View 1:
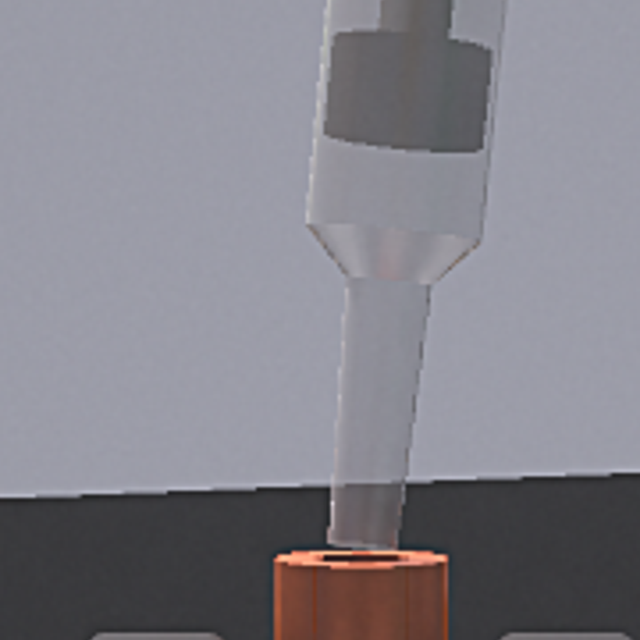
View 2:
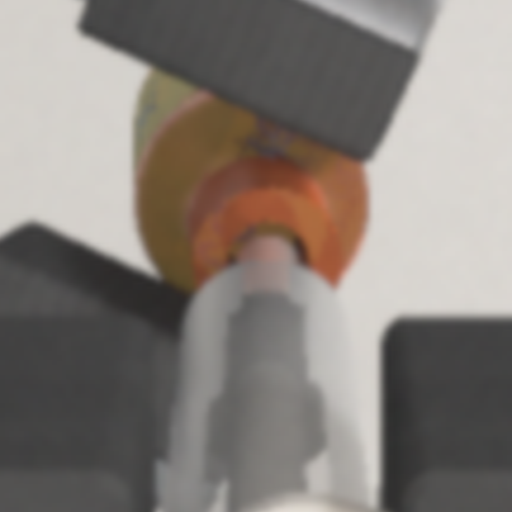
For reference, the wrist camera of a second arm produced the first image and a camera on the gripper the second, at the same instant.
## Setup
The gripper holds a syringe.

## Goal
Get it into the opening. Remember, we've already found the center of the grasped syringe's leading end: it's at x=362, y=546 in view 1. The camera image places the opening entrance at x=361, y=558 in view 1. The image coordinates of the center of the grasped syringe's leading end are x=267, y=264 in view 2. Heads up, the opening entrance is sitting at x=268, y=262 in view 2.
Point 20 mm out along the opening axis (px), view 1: x=361, y=244
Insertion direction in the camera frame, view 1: [0.00, 1.00, 0.08]
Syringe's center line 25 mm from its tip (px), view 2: x=267, y=364
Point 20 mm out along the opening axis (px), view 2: x=282, y=313
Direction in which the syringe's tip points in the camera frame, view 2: [-0.01, -0.22, 0.98]
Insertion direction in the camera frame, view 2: [-0.05, -0.13, 0.99]
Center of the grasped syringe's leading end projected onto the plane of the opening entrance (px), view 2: x=266, y=263
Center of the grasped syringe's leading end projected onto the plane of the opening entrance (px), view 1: x=362, y=558
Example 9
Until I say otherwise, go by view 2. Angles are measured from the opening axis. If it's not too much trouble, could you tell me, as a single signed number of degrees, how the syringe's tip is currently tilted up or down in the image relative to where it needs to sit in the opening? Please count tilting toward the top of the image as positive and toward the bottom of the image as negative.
+5°
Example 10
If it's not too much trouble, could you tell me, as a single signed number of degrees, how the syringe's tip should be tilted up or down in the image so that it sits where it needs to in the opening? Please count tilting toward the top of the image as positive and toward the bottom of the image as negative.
-5°
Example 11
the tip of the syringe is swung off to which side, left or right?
right
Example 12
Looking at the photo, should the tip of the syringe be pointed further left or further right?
It should be pointed further left.
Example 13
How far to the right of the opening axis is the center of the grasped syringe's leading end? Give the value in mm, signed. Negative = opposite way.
-0.1
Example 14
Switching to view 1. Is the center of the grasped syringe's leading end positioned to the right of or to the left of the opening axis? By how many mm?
0.1 mm right
